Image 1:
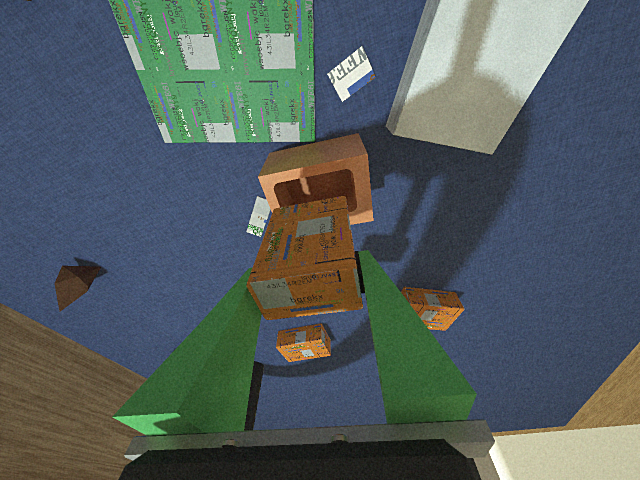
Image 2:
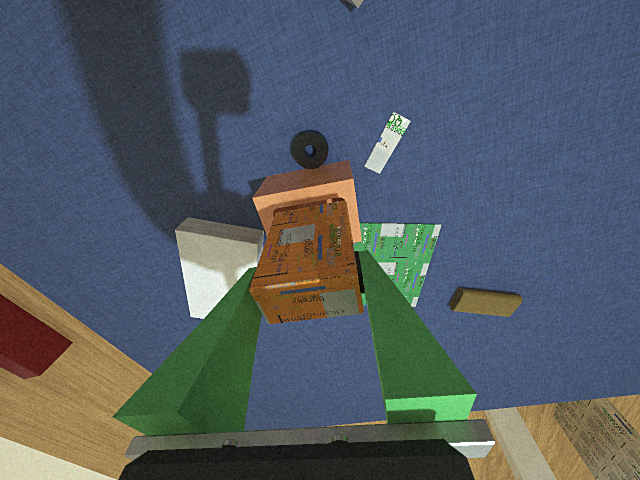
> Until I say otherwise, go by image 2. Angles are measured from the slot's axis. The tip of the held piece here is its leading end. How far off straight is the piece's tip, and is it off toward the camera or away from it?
2°, toward the camera
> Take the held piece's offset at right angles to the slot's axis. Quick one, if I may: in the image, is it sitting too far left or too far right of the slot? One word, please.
right
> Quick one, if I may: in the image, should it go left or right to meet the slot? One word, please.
left
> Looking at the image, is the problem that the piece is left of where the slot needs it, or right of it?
It's right of it.
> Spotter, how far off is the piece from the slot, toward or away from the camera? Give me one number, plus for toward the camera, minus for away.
+10 mm
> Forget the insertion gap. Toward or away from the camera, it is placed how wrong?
Too much toward the camera
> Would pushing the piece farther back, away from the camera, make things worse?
No
